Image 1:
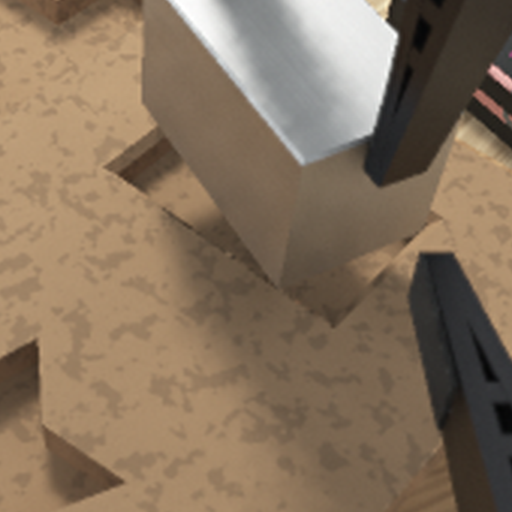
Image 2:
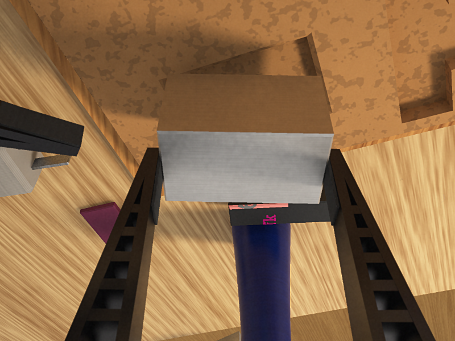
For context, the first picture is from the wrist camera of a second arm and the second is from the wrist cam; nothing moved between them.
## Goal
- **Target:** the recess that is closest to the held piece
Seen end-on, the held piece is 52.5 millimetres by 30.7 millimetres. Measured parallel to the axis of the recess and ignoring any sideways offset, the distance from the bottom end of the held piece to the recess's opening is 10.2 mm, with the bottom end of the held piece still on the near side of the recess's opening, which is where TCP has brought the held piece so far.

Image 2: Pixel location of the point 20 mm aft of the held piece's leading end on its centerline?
(243, 145)

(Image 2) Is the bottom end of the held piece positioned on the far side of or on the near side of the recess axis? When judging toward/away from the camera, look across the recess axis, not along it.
near side

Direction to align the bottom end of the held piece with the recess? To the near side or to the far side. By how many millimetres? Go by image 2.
1.6 mm to the far side

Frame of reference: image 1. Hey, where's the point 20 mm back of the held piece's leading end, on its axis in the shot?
(288, 86)

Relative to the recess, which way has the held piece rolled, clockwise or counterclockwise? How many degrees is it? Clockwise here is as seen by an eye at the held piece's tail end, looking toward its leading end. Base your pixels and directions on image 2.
21° clockwise

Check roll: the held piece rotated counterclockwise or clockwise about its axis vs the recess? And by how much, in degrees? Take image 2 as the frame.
21° clockwise

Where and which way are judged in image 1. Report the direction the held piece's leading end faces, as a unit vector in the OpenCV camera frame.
[-0.02, 0.60, 0.80]

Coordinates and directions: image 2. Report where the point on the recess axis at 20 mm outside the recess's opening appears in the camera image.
(248, 130)

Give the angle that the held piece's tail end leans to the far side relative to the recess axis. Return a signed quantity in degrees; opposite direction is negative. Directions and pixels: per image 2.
0

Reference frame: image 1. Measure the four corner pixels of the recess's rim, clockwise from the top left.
(116, 167), (219, 87), (430, 218), (331, 316)

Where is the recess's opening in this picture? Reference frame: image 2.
(247, 97)

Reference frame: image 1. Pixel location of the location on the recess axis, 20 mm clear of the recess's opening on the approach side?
(283, 119)

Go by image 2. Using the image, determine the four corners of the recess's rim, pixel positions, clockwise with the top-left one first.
(165, 83), (307, 39), (326, 110), (198, 144)

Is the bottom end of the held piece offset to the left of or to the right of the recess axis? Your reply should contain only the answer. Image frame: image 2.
left

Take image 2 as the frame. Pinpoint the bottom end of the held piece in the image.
(242, 109)

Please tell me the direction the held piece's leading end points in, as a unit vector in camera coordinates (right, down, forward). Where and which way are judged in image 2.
[0.02, -0.70, 0.72]

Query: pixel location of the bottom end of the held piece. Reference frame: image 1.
(275, 166)

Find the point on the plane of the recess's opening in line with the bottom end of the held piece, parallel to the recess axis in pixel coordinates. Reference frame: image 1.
(269, 201)

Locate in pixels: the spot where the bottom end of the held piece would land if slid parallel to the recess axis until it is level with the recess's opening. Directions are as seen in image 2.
(242, 93)

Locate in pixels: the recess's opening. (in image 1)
(271, 192)

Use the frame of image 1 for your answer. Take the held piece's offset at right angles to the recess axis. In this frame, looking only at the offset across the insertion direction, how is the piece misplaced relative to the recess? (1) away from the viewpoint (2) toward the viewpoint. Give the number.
2

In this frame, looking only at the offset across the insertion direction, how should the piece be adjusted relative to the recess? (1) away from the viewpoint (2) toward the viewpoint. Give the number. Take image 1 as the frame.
1
